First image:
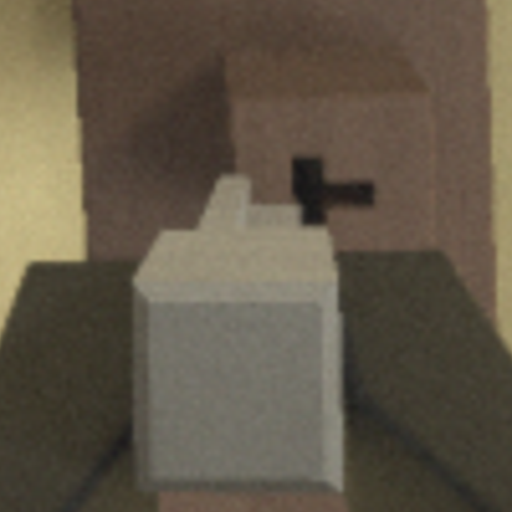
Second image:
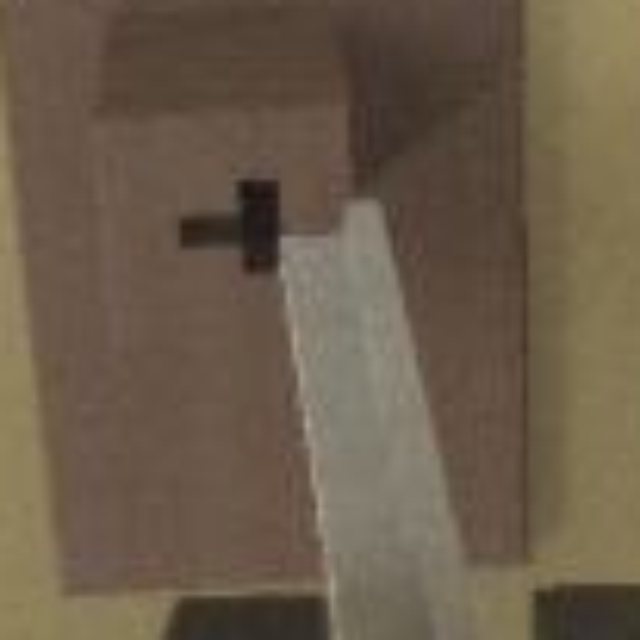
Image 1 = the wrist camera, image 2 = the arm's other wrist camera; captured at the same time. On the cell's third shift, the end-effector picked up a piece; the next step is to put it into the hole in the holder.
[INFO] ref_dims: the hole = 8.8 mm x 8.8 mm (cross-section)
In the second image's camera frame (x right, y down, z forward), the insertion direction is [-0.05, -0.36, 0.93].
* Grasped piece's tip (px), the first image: [259, 216]
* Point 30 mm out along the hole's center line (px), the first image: [360, 286]

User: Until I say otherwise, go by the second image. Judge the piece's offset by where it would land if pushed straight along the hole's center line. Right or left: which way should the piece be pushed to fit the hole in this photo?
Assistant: It should be pushed to the left.

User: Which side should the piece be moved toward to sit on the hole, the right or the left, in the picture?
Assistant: left
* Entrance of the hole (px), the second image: [230, 229]
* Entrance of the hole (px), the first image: [333, 195]
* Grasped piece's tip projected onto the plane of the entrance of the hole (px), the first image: [257, 202]
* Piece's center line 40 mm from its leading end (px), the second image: [392, 574]
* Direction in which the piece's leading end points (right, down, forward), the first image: [0.08, 0.08, 0.99]
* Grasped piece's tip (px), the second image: [329, 243]

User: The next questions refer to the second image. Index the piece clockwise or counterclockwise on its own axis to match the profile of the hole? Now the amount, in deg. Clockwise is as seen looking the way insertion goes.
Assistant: Counterclockwise, 1 degree

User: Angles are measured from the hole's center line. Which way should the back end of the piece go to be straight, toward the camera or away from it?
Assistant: Toward the camera, by 10°.
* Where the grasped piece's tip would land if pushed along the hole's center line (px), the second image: [326, 218]
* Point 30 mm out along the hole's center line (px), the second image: [233, 395]
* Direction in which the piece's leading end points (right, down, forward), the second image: [-0.10, -0.51, 0.86]
